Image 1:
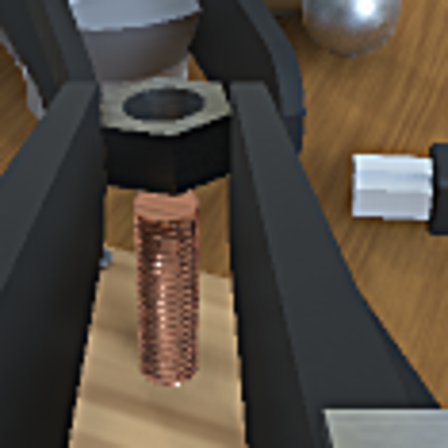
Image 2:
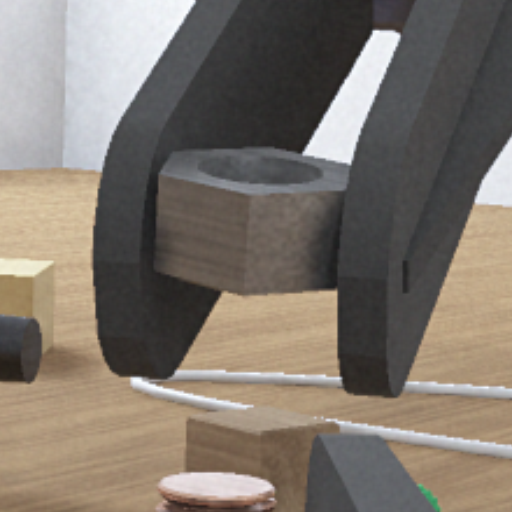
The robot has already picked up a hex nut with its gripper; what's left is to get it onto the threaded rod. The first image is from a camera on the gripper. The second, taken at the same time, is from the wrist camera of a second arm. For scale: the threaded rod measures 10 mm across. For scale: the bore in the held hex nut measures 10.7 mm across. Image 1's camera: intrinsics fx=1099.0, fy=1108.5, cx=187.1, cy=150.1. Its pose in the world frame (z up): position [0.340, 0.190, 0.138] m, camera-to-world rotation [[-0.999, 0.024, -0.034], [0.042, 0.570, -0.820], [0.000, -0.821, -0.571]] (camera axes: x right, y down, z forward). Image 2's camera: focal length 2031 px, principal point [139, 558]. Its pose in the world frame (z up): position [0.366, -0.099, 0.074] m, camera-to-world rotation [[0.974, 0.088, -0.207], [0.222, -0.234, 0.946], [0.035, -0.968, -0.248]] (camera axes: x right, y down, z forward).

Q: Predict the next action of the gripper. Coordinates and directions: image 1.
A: Swing the hex nut's tail end 3 degrees to the right and 9 degrees nearer to the camera, pivoting on its leading end. Shift the hex nut 0.0132 m further from the camera. Then slide it straight on.
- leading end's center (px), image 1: [167, 164]
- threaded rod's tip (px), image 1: [166, 202]
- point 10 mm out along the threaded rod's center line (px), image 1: [165, 145]
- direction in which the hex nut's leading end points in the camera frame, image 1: [0.05, 0.90, 0.44]
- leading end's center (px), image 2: [253, 268]
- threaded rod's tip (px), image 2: [216, 484]
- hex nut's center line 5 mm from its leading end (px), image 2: [257, 210]
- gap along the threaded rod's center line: 0.0162 m
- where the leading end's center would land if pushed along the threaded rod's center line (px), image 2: [244, 453]
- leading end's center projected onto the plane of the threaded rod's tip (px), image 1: [169, 260]
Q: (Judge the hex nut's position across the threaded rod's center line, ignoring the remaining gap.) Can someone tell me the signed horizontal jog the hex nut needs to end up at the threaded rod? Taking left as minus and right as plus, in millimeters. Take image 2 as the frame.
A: -2.2 mm
